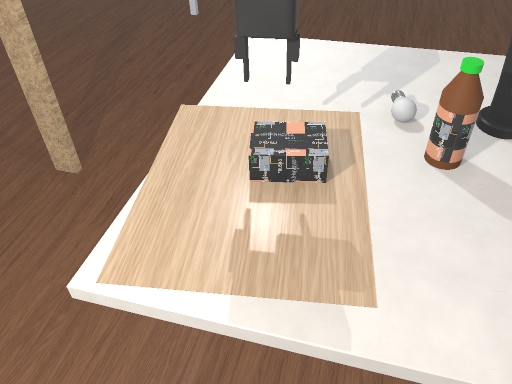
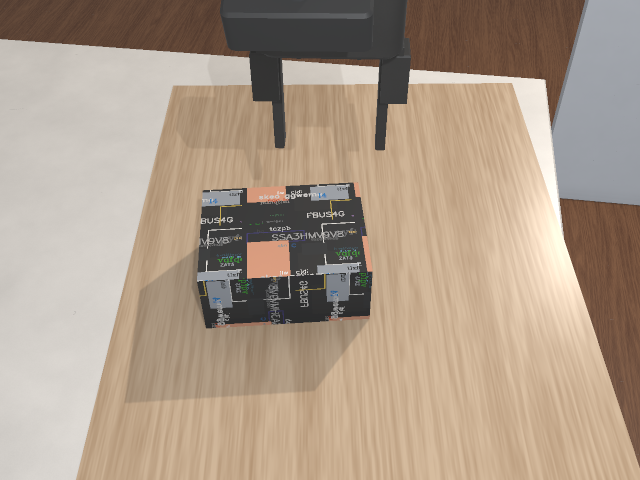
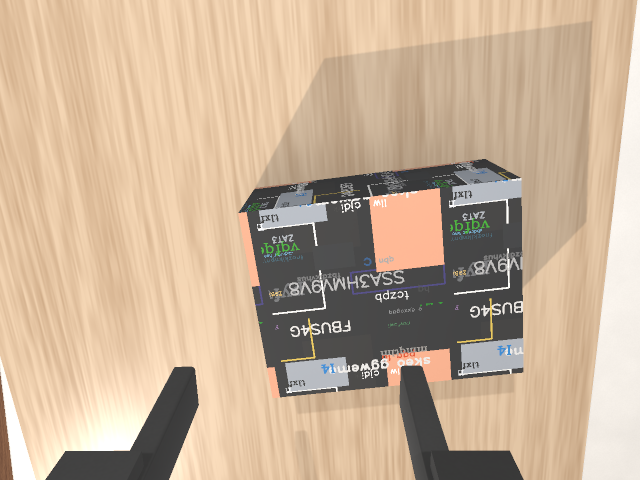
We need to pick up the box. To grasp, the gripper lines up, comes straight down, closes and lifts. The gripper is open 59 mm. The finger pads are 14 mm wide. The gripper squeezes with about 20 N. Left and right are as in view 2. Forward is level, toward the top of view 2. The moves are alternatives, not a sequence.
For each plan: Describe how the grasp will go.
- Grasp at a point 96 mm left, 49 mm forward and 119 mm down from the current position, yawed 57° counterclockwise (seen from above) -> It slips out as the fingers close.
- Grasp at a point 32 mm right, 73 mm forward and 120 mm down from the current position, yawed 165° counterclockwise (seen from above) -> A finger catches its edge, and pushes it aside.
